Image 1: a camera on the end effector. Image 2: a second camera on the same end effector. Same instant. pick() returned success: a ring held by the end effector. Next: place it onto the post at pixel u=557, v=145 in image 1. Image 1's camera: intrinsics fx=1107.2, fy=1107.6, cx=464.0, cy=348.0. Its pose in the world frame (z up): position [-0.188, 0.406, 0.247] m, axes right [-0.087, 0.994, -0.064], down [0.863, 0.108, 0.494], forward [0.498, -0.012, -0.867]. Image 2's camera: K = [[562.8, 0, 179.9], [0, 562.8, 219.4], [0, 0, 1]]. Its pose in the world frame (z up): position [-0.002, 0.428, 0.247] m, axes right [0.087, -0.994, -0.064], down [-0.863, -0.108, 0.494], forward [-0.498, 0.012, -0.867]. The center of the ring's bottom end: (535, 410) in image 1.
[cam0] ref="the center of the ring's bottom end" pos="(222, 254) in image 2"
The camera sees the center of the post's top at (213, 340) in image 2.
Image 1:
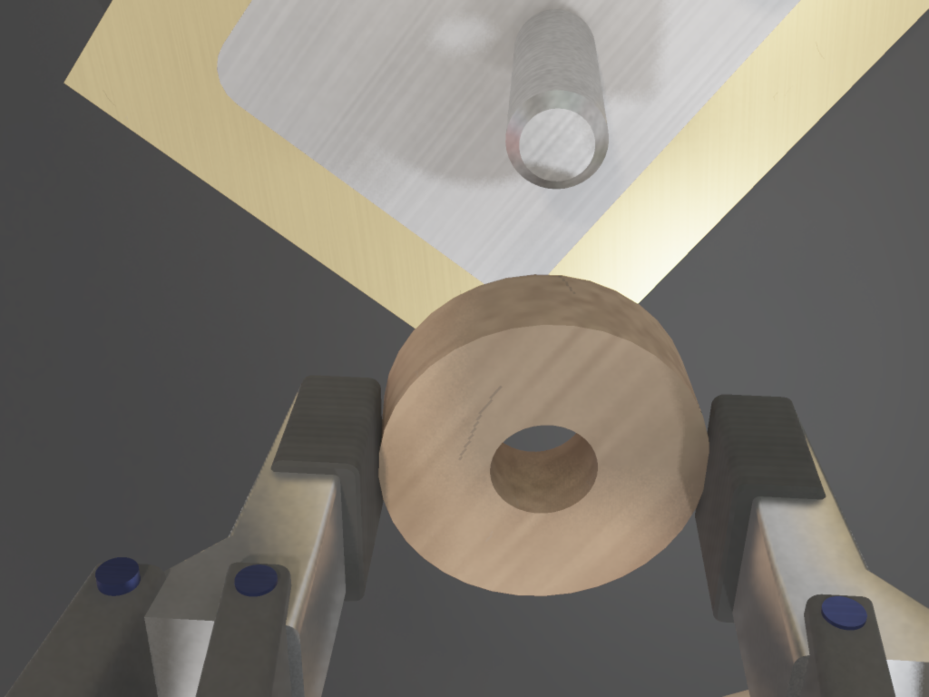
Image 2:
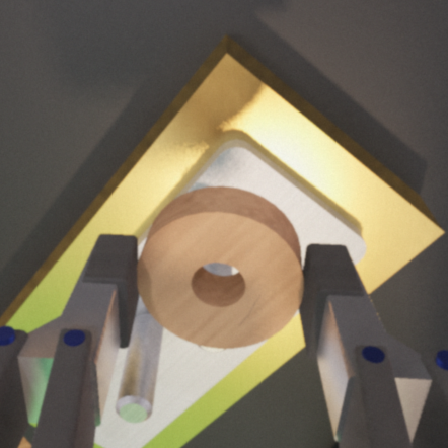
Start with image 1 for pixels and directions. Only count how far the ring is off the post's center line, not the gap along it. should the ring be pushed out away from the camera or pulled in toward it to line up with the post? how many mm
pulled in toward the camera, 40 mm
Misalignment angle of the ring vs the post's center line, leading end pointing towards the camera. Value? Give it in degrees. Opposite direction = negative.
0
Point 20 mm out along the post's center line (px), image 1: (558, 198)
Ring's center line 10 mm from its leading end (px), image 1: (540, 447)
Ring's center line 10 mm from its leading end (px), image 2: (219, 273)
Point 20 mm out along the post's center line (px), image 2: (212, 382)
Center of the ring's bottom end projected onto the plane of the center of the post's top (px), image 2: (222, 242)
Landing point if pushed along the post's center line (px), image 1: (536, 387)
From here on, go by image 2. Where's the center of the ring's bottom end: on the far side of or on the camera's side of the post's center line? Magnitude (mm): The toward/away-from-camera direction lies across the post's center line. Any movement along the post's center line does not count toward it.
40 mm to the camera's side
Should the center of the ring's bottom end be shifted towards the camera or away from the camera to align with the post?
Away
